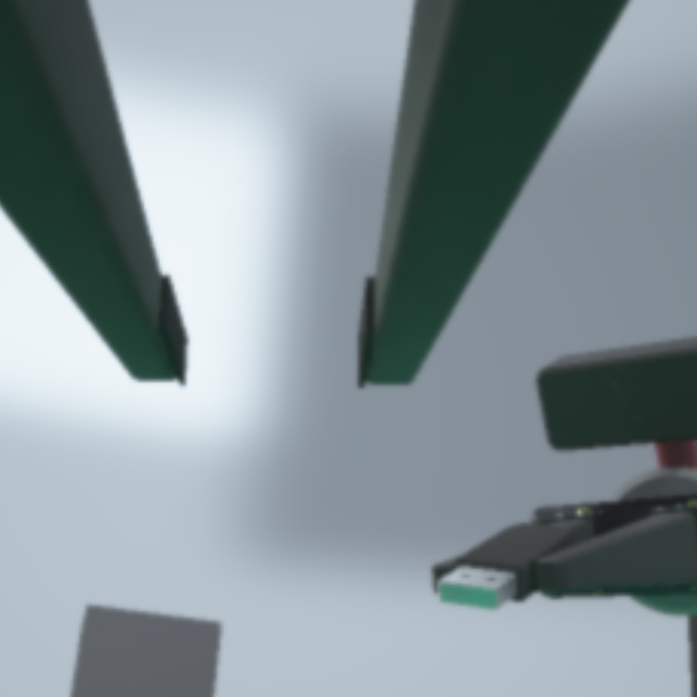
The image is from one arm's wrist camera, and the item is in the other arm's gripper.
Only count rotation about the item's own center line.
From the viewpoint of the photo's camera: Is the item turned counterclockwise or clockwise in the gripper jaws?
clockwise
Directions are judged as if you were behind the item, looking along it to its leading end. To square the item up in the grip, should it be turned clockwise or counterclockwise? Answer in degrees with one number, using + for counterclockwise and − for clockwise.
-10
